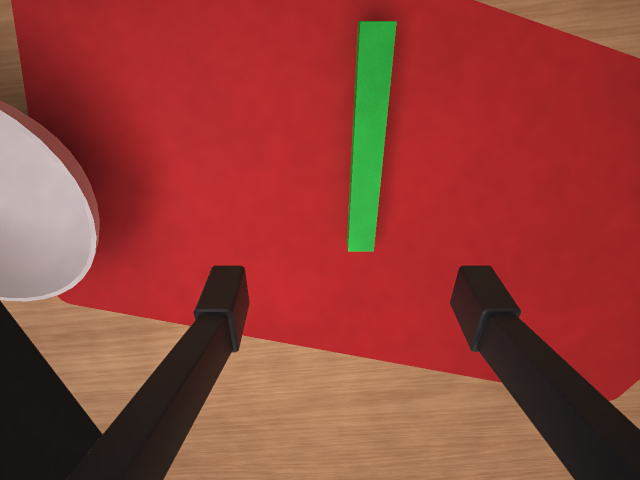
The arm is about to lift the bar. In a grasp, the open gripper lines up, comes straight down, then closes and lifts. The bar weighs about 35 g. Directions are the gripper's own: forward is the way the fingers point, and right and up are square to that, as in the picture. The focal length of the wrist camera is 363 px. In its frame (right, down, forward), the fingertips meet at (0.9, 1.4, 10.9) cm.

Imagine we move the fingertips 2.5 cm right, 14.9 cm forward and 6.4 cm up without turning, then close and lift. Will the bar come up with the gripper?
Yes
